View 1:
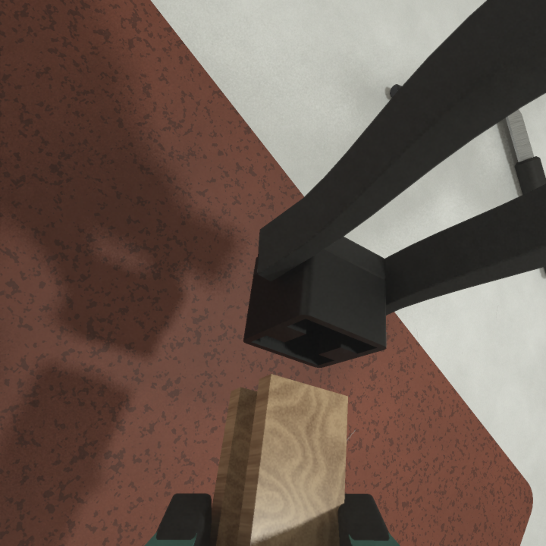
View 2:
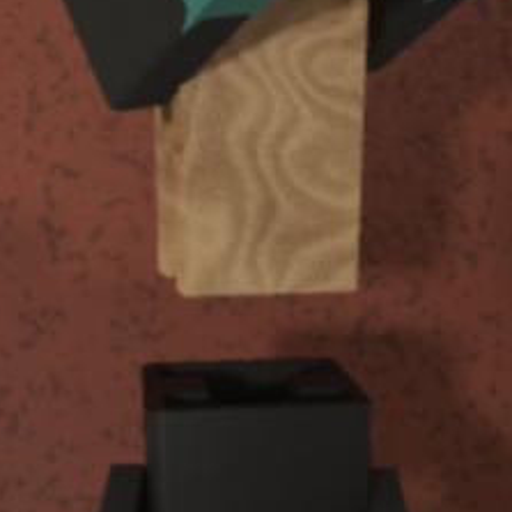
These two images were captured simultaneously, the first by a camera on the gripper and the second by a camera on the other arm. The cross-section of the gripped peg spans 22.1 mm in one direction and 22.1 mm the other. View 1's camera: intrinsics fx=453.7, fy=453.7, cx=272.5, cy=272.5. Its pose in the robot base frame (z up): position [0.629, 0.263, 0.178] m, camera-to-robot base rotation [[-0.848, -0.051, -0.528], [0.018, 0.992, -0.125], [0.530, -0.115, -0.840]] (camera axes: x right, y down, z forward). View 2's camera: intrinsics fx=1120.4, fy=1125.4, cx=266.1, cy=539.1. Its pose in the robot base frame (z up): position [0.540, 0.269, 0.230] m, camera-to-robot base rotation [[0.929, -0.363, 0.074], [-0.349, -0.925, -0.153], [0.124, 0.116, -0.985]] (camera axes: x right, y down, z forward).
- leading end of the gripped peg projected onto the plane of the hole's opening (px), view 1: [291, 349]
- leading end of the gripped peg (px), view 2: [252, 280]
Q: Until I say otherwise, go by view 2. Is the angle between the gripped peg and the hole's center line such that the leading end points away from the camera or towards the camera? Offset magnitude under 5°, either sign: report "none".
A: none
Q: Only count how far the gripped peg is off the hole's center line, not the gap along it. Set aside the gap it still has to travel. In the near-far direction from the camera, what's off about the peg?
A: It's too far from the camera.
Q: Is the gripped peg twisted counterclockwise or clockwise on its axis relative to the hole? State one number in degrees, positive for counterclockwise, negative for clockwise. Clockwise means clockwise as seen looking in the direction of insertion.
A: +5.5
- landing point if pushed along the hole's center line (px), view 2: [253, 369]
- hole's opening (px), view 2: [249, 381]
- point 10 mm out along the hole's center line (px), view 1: [309, 382]
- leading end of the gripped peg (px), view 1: [287, 393]
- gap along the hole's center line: 12.1 mm
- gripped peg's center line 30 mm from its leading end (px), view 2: [253, 34]
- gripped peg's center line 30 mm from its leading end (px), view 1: [273, 525]
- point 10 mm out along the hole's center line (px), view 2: [248, 305]
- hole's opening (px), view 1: [312, 344]
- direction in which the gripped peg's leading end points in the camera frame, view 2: [-0.01, 0.93, 0.37]
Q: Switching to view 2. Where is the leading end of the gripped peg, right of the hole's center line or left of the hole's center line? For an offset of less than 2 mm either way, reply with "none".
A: none
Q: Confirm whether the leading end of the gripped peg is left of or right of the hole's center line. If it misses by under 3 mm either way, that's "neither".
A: neither
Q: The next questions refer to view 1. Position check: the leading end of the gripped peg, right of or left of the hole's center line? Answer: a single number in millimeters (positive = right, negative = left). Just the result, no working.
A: -5.4
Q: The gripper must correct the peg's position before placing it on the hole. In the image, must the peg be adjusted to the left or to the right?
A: To the right
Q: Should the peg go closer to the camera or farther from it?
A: Closer
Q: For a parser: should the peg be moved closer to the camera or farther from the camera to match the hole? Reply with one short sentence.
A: It should be moved closer to the camera.
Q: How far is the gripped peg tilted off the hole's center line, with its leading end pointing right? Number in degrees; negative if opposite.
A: +0.2
